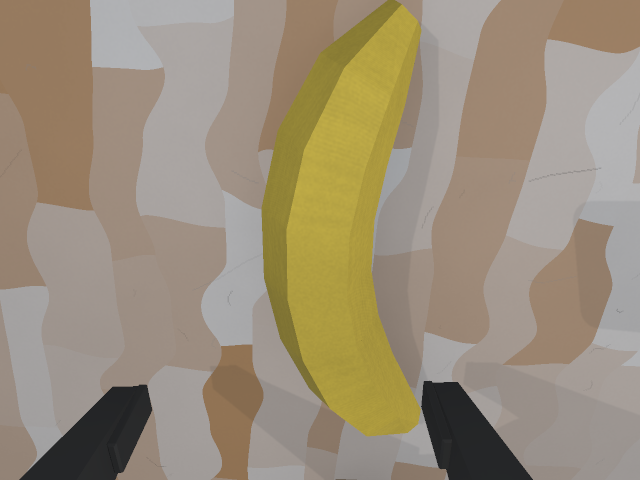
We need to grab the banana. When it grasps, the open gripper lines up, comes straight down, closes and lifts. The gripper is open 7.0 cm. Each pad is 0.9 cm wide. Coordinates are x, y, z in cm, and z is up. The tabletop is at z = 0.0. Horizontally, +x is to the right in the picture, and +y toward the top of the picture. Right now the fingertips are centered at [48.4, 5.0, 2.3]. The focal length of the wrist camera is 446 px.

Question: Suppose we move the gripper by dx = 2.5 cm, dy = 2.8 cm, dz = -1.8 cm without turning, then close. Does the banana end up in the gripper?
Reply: Yes.
